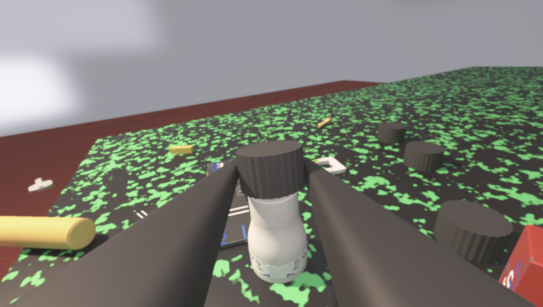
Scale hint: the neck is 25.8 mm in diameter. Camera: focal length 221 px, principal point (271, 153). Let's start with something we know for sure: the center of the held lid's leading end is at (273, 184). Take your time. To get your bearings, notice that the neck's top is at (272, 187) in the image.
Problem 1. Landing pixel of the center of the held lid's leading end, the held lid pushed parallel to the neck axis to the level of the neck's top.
(273, 192)

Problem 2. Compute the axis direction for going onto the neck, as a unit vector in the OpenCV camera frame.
[0.08, 0.91, 0.40]

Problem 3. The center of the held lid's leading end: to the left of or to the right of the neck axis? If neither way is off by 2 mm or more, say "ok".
ok

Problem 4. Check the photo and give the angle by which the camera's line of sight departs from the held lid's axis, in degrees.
68°

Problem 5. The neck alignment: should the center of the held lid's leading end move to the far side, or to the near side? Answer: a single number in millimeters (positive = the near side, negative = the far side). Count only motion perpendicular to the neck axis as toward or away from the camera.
-4.6

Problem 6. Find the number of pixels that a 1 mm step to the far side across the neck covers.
1.1

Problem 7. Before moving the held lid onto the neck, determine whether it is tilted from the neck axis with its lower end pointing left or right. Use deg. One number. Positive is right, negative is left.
1

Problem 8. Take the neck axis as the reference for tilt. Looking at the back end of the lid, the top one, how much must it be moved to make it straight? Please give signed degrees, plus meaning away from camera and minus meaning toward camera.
-10°

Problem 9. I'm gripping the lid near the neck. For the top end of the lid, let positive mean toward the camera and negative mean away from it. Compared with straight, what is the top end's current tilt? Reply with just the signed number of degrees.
-10
